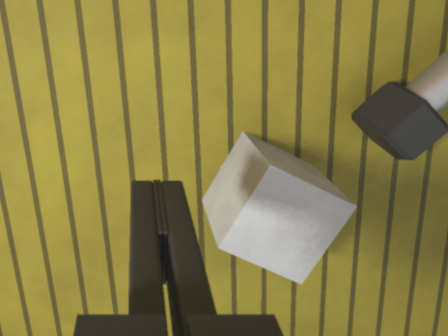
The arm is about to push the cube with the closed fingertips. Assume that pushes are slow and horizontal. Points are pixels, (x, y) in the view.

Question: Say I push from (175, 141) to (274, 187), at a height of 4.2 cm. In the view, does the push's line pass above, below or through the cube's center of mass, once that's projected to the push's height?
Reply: Above it

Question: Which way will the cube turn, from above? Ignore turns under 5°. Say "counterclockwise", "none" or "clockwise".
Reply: clockwise
